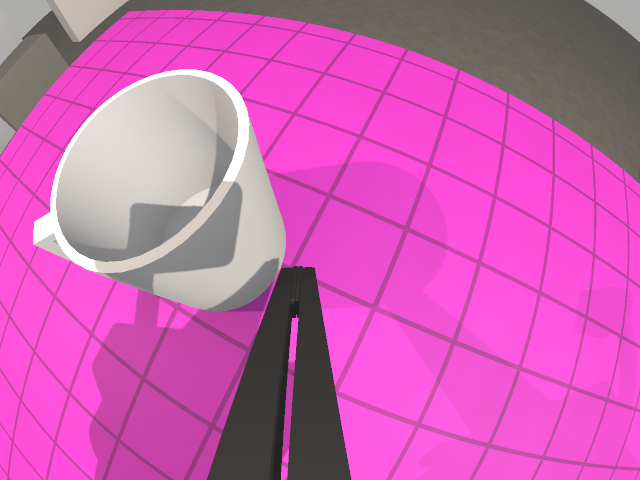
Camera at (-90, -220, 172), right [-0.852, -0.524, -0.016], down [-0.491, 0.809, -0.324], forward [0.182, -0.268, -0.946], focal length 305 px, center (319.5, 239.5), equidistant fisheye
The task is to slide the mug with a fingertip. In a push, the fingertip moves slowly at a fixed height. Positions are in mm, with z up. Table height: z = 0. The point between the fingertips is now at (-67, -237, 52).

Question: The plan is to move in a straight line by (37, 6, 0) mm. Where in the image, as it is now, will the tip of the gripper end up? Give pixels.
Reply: (220, 241)

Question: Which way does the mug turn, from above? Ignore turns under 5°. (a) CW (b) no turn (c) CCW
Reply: b

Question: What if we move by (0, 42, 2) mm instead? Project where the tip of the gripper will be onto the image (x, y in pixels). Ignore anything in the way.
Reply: (240, 362)

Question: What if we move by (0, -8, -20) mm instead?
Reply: (310, 270)
